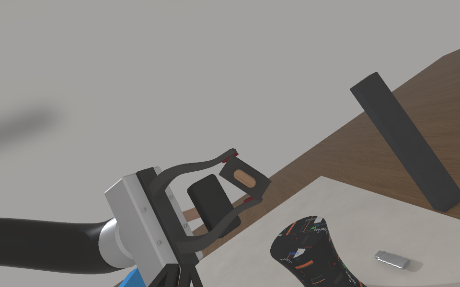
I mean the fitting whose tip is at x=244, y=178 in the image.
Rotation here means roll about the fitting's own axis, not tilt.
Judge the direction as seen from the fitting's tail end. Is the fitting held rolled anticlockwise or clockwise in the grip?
Clockwise
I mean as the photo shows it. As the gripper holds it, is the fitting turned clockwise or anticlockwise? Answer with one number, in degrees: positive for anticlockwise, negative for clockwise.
+28
